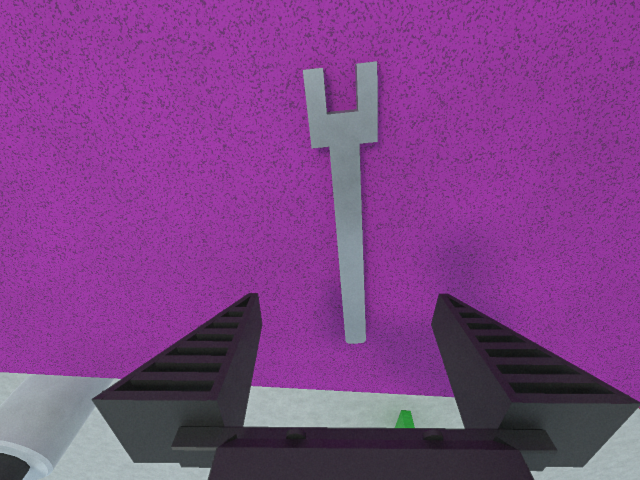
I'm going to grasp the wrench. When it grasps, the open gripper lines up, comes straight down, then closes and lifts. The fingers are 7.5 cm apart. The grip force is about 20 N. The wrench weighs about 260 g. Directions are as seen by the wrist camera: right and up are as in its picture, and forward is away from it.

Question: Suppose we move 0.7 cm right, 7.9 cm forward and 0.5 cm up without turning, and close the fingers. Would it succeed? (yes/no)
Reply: yes

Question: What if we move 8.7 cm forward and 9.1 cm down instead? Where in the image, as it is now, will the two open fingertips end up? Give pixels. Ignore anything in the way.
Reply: (284, 406) and (388, 407)

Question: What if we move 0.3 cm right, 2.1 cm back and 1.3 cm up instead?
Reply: (256, 285) and (463, 286)
